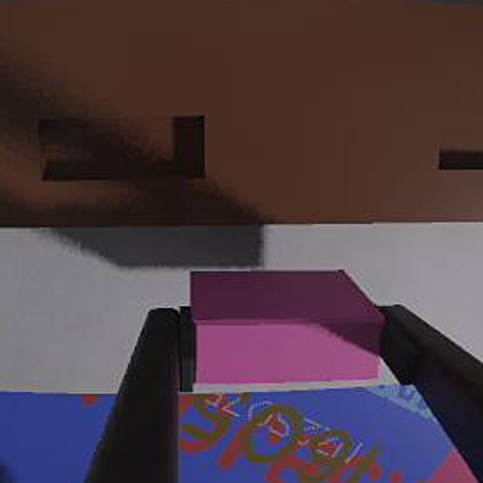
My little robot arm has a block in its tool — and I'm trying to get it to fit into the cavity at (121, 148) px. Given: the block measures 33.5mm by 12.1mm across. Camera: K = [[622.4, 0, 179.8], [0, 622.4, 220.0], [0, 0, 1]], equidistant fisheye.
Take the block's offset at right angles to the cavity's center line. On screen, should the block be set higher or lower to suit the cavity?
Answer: higher

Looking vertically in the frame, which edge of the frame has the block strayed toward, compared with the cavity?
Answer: The bottom edge

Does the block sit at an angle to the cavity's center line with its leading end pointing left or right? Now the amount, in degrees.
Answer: 0 degrees

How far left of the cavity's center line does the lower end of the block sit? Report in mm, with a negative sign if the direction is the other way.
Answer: -31.0
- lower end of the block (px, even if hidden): (266, 296)
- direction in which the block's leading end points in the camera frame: [0.00, -0.20, 0.98]

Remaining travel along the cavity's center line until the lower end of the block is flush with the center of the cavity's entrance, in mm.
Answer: Unclear when looking along the axis: about 0 to 8 mm. A side view would help.
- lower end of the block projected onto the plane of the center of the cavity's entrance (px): (266, 295)
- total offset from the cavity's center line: 44.6 mm
